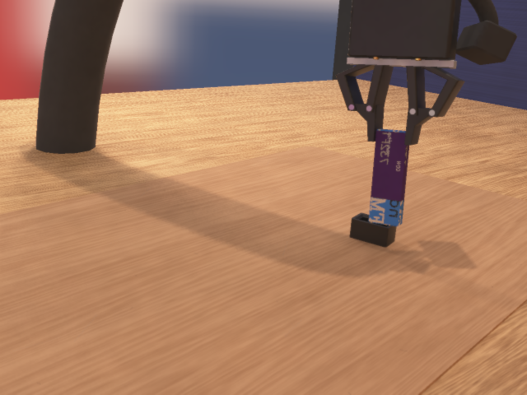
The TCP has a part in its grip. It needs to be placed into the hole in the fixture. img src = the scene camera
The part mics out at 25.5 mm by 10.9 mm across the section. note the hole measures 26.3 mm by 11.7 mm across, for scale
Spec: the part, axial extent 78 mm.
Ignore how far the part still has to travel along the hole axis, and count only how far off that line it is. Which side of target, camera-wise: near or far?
Near.
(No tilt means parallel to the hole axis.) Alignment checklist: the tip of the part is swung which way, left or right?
right
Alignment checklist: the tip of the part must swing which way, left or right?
left
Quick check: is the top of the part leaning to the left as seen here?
Yes.
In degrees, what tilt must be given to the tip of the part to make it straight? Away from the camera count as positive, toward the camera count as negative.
+8°
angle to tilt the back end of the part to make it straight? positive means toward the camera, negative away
+8°
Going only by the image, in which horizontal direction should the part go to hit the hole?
Leftward
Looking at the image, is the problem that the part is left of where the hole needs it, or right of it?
It's right of it.
